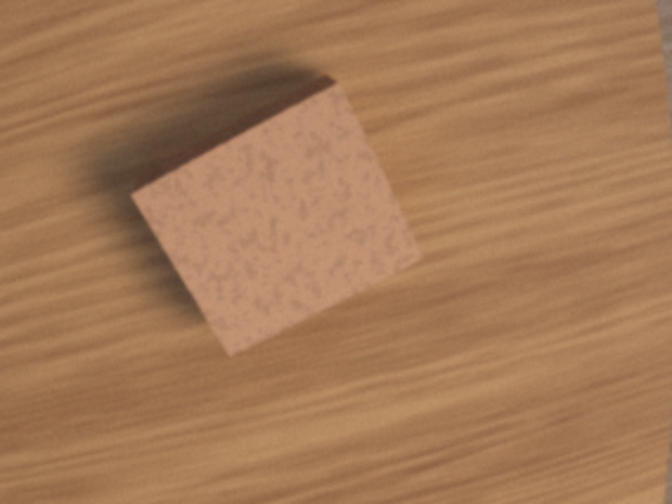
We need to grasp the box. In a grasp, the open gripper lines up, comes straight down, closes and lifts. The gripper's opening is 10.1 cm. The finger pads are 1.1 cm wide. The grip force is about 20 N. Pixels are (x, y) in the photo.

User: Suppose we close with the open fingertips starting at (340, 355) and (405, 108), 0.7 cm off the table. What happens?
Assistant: It slips out as the fingers close.
